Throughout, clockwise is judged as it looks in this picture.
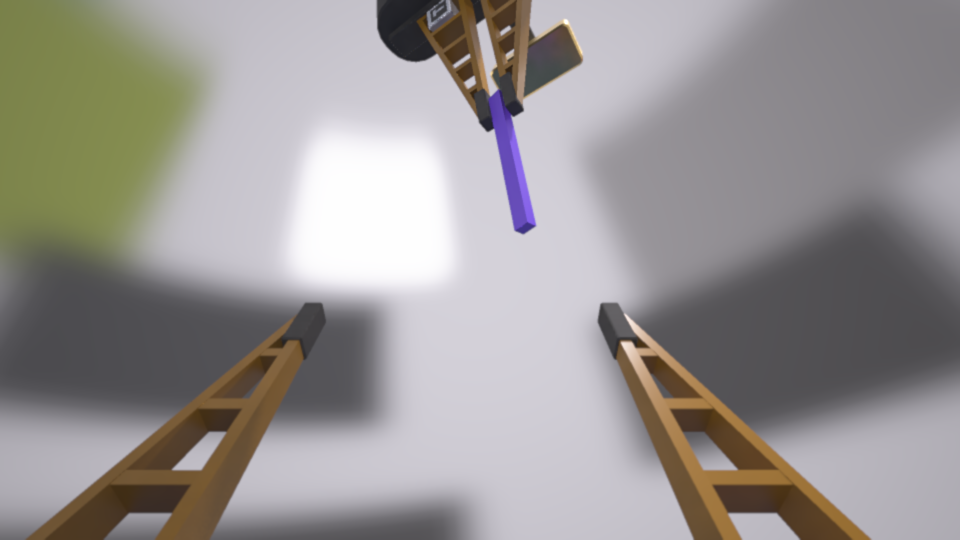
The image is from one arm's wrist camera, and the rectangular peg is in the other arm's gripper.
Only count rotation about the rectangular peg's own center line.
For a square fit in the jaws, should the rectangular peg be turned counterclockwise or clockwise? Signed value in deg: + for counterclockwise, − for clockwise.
-16.0
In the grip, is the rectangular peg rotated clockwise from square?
no
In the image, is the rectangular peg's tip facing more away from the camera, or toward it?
toward
